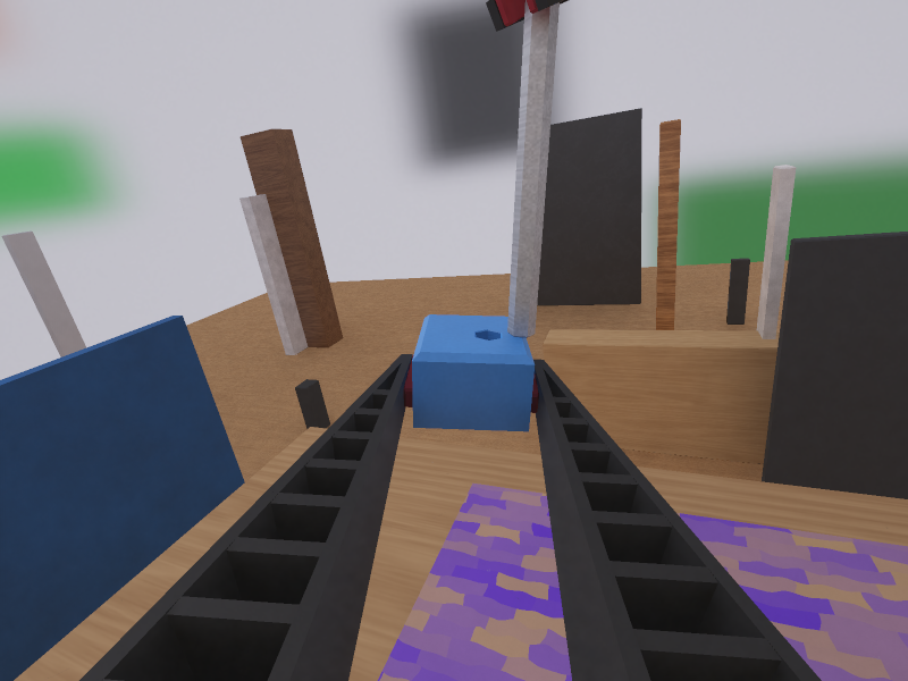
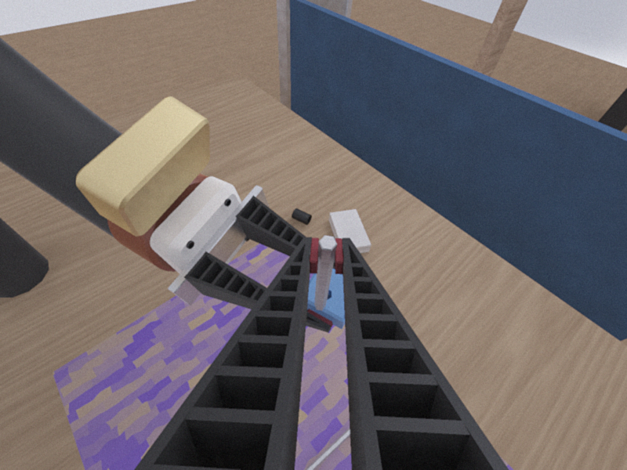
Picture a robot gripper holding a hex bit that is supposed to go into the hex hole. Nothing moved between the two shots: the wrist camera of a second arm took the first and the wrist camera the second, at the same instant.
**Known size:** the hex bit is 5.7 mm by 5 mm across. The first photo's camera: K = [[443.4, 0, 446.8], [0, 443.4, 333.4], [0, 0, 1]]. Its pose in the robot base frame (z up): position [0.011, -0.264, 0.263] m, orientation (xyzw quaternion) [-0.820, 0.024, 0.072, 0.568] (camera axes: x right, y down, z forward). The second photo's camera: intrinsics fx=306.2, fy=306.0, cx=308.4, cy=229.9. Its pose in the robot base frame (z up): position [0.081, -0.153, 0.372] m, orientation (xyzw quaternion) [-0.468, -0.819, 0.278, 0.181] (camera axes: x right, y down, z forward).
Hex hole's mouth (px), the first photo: [488, 334]
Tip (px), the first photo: [521, 334]
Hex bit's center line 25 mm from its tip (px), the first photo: [528, 211]
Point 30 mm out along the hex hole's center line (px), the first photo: [495, 184]
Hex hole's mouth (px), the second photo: [326, 294]
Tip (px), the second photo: [320, 305]
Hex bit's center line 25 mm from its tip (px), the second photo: [322, 289]
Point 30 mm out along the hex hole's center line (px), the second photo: [326, 270]
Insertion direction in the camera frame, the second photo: [0.04, 0.51, 0.86]
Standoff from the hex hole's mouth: 0.3 mm
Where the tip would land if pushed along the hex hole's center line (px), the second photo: [320, 305]
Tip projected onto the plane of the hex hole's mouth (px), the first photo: [520, 335]

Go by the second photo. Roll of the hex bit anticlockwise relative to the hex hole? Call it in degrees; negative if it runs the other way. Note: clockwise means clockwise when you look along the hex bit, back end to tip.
20

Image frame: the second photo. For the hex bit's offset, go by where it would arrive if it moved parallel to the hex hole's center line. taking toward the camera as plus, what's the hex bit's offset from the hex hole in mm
+5.9 mm

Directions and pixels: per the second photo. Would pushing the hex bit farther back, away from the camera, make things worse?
No

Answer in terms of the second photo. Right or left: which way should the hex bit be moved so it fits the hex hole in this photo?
right

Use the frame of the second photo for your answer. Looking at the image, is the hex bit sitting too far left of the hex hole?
Yes

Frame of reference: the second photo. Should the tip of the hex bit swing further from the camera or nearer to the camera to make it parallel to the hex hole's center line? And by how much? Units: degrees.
1 degree nearer

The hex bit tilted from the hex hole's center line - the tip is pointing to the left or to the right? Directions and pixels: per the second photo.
Left
